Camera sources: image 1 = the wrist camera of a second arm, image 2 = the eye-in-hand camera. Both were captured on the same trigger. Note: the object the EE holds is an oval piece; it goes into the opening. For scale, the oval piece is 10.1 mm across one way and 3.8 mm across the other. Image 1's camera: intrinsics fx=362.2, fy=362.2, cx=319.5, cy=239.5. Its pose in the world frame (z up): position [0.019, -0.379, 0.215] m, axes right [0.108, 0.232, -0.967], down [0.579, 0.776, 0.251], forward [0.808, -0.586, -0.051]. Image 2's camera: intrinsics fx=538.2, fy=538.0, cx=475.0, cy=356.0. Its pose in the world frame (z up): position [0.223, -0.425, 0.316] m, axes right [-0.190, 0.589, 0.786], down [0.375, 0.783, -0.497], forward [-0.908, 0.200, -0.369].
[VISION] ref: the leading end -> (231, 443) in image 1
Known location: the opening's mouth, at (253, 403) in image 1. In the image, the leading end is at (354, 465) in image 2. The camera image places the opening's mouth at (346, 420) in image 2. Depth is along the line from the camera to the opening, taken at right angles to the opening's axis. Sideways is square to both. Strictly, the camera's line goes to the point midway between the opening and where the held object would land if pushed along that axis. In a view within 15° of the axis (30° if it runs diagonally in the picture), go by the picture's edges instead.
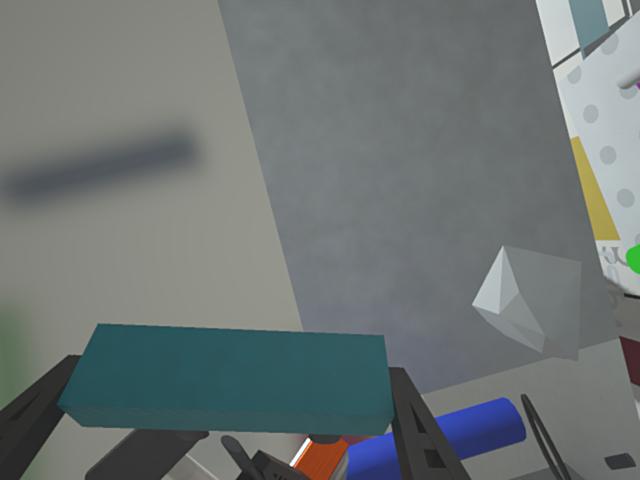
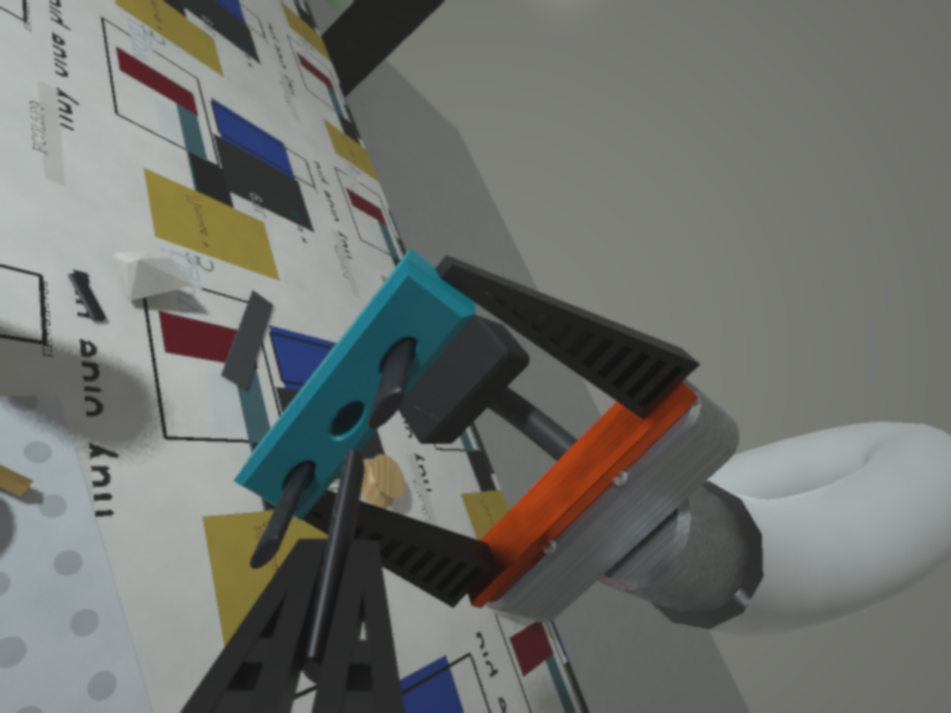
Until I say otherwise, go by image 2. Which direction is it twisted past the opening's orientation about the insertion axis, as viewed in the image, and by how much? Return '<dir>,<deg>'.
counterclockwise,35
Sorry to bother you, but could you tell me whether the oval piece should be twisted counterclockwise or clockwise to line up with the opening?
Clockwise
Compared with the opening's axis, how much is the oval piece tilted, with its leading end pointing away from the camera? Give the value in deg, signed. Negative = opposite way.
-21
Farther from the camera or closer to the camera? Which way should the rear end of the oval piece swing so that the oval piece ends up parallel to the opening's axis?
Closer
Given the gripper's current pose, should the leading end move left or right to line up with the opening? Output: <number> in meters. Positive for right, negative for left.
-0.0045
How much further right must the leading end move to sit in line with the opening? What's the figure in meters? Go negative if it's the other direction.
-0.0045
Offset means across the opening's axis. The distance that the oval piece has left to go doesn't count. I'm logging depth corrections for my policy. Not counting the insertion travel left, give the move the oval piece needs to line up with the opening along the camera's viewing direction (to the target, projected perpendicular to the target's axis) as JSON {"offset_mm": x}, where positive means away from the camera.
{"offset_mm": 7.6}
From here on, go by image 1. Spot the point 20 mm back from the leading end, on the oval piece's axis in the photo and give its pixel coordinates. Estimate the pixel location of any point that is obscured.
(252, 474)
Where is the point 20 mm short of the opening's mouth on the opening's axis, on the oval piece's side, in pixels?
(258, 429)
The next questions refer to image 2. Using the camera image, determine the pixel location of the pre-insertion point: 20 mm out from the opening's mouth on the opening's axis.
(329, 466)
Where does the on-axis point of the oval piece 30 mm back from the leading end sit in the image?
(322, 636)
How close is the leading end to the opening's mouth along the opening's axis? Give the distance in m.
0.0287 m
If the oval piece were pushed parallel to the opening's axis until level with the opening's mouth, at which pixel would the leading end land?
(374, 398)
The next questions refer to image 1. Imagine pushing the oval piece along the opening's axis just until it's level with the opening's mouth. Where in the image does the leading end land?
(219, 409)
